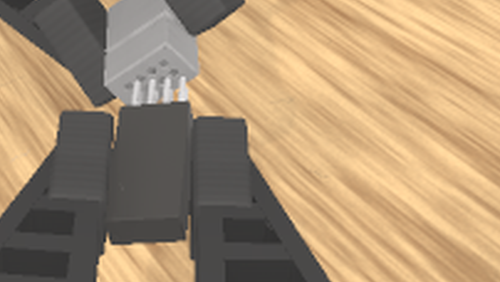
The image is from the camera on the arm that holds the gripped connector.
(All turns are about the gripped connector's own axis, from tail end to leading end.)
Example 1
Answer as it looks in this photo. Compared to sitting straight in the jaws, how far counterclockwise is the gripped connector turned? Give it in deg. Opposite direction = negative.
+12.9

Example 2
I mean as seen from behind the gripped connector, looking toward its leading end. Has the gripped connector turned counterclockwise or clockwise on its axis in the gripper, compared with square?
Counterclockwise

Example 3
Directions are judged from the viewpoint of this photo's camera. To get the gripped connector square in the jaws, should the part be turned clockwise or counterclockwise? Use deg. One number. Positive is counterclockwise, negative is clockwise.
-12.9
